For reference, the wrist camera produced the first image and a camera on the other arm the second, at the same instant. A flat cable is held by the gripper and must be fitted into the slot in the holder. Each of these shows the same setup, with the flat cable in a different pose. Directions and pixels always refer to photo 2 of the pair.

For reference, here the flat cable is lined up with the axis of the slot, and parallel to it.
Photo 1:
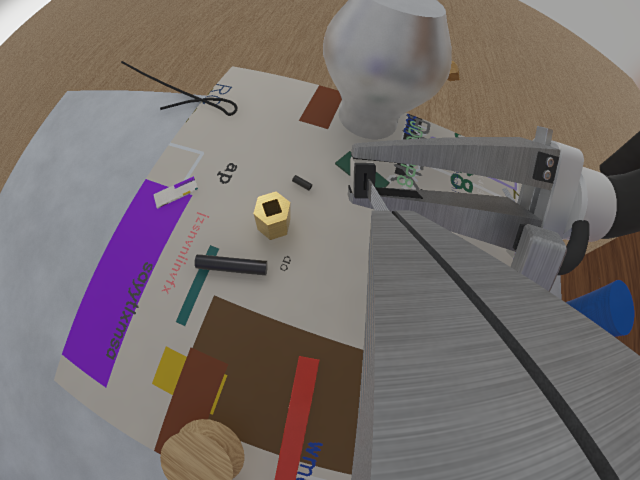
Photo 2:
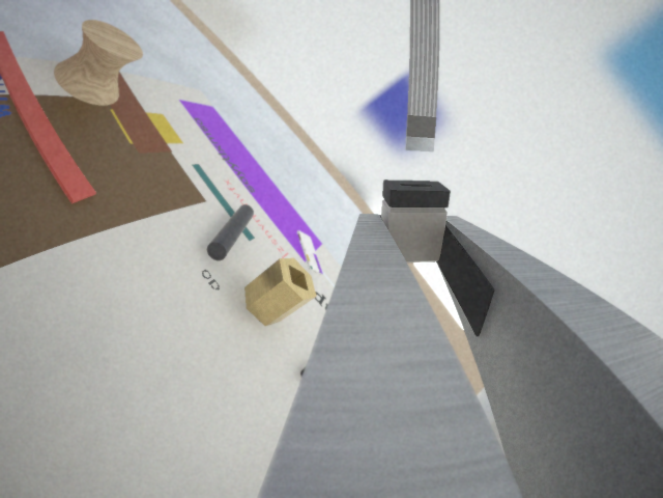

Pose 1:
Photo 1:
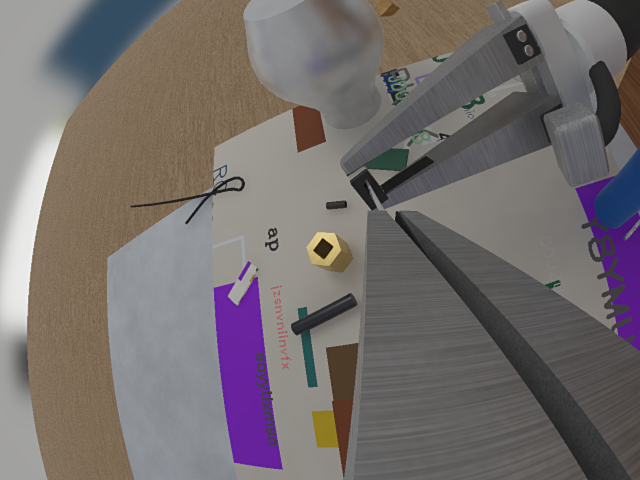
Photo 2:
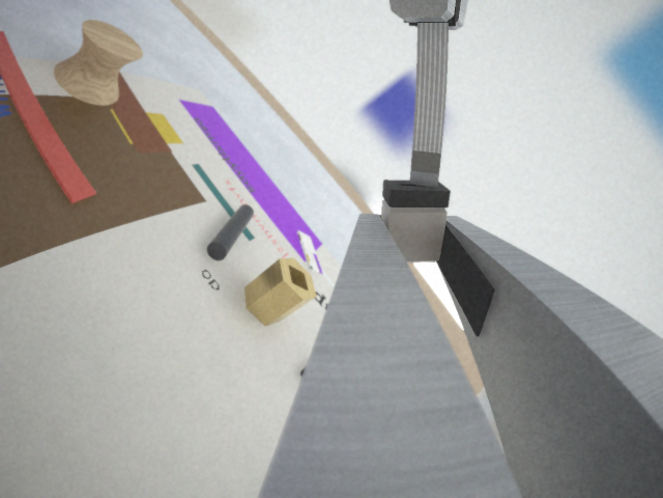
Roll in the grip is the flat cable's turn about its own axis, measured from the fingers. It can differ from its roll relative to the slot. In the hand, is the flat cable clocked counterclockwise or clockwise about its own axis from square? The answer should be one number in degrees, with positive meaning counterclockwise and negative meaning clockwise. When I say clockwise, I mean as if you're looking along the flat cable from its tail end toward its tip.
21
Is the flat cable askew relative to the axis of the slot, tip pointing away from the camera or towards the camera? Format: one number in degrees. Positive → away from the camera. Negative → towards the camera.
0
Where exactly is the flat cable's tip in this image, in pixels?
(423, 185)
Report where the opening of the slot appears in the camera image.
(416, 185)

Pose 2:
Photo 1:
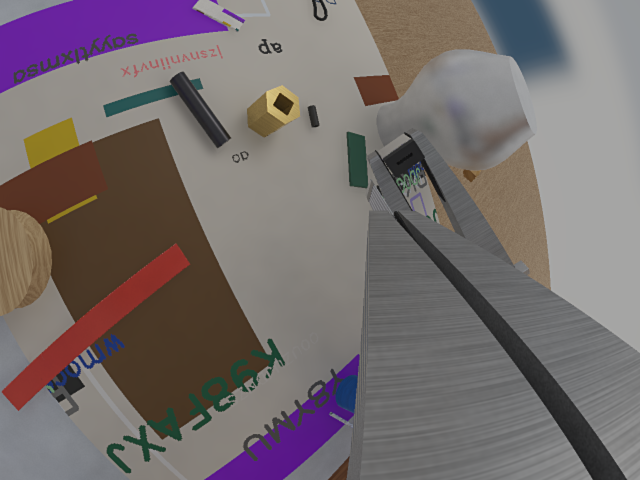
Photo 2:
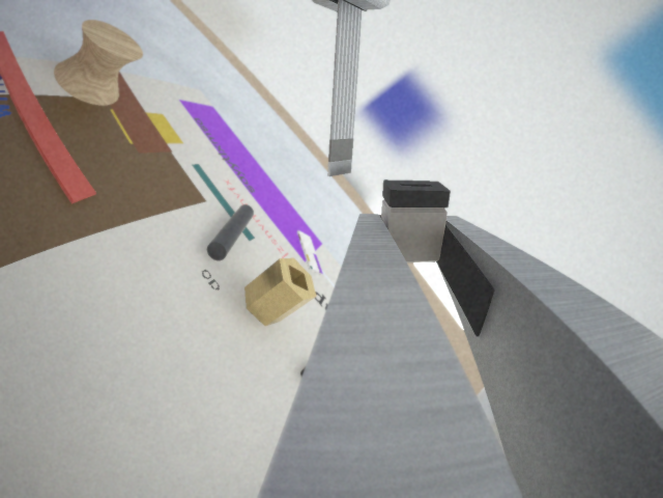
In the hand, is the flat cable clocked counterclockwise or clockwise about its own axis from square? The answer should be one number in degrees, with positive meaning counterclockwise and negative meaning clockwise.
-12
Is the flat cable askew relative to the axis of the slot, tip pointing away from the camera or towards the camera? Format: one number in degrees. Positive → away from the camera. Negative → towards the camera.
-1
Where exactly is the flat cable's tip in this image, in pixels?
(339, 174)
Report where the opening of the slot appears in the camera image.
(416, 185)

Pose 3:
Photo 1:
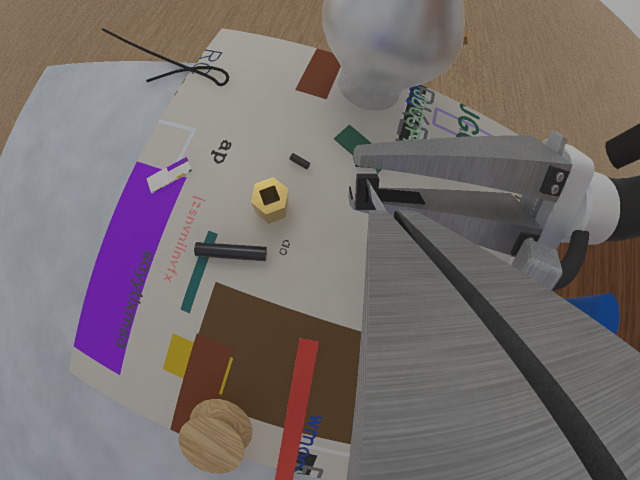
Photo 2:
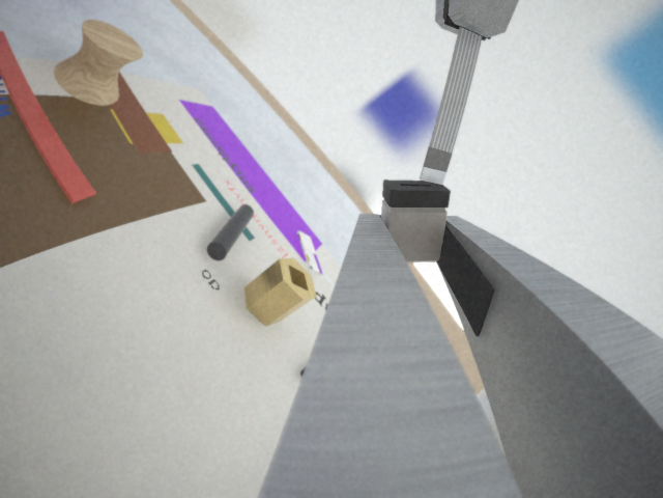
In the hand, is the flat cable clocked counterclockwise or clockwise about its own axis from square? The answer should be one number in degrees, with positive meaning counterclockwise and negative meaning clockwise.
12
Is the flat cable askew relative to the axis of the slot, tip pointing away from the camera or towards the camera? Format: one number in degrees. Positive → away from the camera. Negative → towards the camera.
-5
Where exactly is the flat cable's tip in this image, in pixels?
(431, 182)
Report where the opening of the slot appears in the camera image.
(416, 185)

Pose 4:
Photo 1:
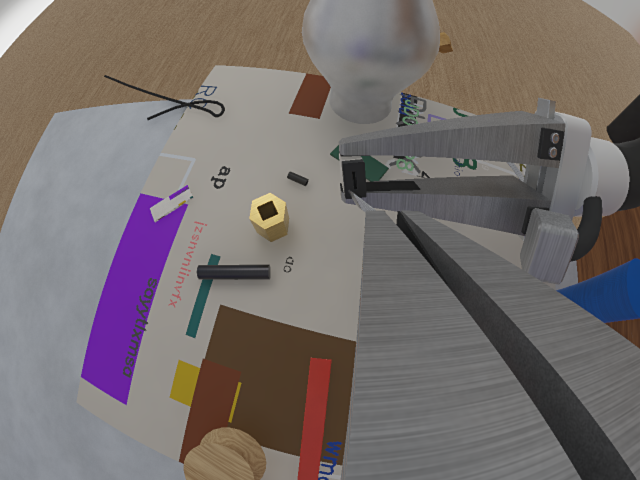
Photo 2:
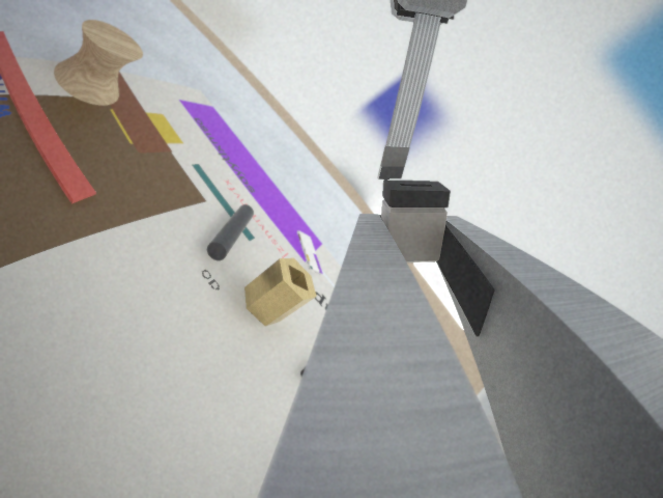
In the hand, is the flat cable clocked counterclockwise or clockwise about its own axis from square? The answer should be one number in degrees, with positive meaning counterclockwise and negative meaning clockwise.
30
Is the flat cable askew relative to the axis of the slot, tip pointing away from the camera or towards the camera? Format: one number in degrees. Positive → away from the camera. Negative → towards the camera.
6
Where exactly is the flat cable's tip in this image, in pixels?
(389, 178)
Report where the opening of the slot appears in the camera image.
(416, 185)
